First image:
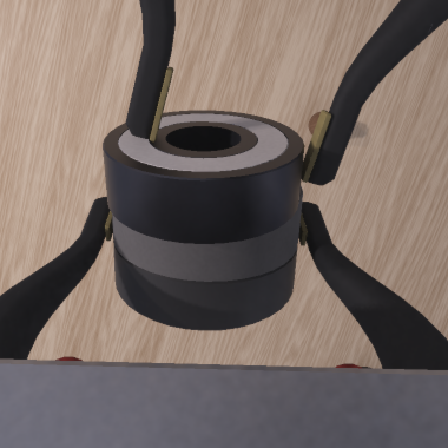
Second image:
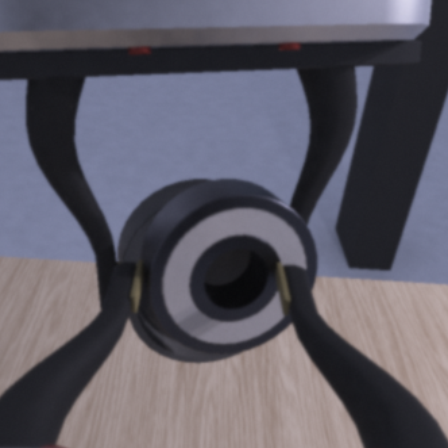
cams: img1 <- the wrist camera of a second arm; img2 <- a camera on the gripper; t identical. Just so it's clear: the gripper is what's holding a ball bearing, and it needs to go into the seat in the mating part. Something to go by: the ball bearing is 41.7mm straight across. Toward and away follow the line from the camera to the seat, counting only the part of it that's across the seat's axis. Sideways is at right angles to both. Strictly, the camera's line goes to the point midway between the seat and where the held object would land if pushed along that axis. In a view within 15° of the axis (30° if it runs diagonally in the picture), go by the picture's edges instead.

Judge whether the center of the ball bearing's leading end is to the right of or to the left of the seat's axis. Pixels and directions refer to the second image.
Right

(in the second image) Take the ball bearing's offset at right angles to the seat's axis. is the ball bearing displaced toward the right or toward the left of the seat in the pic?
toward the right

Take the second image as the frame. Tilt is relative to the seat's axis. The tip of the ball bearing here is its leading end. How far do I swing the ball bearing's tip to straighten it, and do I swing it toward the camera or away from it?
5°, toward the camera

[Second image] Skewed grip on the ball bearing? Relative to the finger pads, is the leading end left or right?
Left

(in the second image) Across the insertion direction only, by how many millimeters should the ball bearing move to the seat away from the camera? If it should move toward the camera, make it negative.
+11.9 mm
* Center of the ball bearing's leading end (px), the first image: (203, 192)
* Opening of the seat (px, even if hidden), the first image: (207, 182)
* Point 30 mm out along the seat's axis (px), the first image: (210, 58)
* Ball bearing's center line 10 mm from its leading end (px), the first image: (203, 150)
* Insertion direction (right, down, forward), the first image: [-0.02, 0.95, 0.32]
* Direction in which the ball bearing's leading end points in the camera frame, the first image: [0.00, 0.91, 0.41]
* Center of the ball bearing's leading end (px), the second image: (221, 257)
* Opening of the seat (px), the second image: (214, 296)
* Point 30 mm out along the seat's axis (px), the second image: (247, 371)
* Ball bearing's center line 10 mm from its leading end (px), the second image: (232, 274)
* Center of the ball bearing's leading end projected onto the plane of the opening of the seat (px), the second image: (218, 253)
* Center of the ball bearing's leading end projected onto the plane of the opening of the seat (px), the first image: (202, 202)
